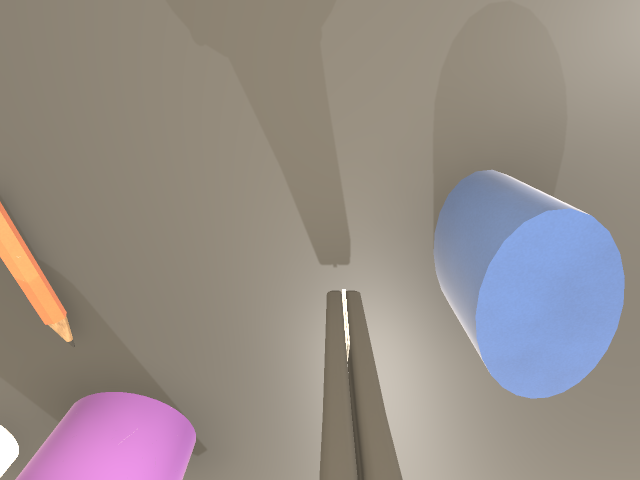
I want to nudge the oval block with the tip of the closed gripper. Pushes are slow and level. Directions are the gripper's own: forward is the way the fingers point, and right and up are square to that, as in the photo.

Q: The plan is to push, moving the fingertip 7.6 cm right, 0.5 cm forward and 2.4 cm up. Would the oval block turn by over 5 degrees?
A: Yes

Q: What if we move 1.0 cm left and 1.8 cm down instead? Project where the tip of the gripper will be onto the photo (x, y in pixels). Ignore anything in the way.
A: (320, 321)

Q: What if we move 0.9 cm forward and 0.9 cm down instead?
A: (340, 295)

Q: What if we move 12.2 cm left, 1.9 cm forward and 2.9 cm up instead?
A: (56, 217)

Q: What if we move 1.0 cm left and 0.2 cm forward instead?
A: (320, 293)
